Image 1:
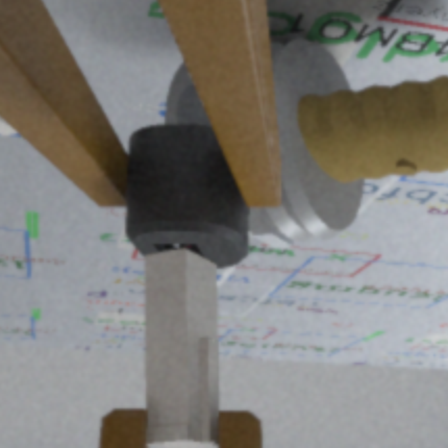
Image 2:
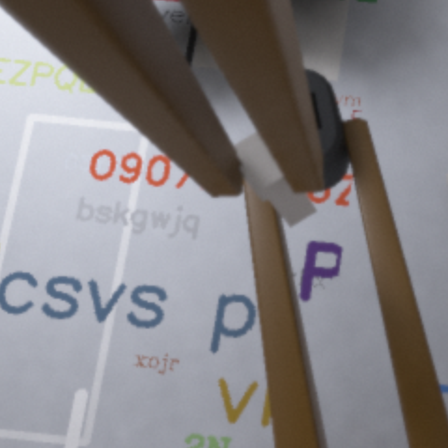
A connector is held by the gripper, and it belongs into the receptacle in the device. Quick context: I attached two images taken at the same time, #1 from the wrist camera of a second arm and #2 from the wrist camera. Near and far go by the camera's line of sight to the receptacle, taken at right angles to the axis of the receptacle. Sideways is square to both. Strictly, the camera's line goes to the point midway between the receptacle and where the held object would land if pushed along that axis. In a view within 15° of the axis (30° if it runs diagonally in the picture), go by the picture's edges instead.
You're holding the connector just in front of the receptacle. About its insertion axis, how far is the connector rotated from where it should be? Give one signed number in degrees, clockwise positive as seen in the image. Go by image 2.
-19.9°

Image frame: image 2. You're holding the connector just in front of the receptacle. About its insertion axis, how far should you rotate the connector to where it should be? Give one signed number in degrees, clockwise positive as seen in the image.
+19.9°

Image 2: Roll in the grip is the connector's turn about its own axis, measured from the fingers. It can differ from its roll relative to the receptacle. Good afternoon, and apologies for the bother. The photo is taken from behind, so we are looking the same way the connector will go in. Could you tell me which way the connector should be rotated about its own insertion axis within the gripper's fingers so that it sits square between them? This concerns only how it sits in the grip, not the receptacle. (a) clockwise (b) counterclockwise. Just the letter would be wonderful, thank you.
a

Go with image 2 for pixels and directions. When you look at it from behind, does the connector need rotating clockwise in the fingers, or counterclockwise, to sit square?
clockwise

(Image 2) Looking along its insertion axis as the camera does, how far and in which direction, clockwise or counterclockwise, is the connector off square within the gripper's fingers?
It's 29.2° counterclockwise off square in the fingers.

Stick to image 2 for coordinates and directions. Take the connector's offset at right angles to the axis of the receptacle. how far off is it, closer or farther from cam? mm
closer, 21.0 mm

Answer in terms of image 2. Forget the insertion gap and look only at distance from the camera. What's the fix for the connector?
Move it away from the camera.

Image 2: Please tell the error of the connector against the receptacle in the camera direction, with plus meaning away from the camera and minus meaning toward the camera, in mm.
-21.0 mm

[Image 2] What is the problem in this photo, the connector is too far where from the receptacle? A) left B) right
A

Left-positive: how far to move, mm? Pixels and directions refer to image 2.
-9.7 mm

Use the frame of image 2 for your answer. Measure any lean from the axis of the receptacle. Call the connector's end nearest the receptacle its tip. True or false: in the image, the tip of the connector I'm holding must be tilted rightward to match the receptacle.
False

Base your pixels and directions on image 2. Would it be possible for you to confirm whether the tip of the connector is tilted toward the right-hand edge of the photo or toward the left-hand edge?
It is tilted toward the right-hand edge.
